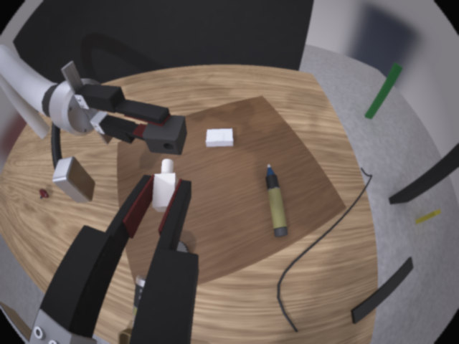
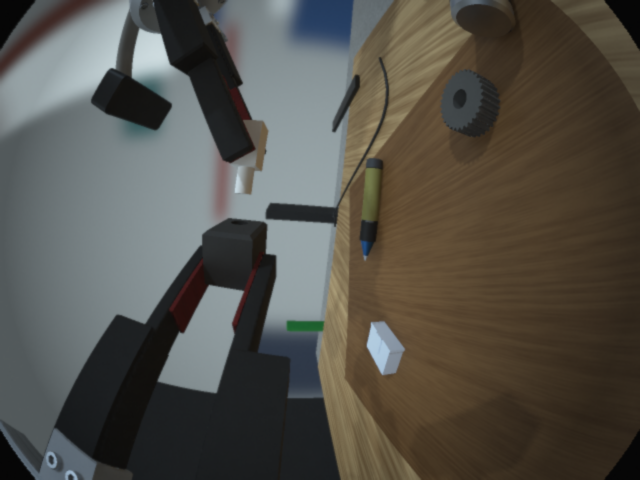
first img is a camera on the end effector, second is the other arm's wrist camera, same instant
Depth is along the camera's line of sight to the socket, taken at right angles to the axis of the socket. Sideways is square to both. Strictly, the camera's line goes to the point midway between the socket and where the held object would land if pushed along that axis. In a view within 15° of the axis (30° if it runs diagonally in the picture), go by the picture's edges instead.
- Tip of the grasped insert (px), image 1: (167, 161)
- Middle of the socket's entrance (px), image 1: (168, 146)
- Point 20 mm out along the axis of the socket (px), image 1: (160, 172)
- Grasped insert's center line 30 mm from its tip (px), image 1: (165, 206)
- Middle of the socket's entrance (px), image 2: (239, 222)
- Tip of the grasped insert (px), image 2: (242, 193)
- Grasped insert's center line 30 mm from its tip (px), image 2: (253, 128)
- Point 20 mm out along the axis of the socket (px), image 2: (242, 175)
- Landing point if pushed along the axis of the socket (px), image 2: (241, 221)
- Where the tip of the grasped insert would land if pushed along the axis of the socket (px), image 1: (172, 147)
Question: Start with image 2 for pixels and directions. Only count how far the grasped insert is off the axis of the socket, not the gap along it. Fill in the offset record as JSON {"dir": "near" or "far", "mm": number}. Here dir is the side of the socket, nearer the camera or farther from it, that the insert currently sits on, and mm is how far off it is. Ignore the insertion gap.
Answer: {"dir": "far", "mm": 3}
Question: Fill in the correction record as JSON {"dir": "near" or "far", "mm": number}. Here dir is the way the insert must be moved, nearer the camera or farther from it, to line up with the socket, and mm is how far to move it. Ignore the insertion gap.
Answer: {"dir": "near", "mm": 3}
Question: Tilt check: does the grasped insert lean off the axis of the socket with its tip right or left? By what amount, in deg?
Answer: Left, 3°
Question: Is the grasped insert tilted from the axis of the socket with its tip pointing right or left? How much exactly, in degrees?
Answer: Left, 3°
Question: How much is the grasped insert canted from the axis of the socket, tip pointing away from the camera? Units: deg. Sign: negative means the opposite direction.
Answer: -10
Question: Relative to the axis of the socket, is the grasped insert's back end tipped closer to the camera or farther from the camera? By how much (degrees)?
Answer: Farther, 10°
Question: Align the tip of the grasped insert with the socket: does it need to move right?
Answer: No
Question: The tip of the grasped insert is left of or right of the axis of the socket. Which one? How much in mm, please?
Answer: Right, 1 mm
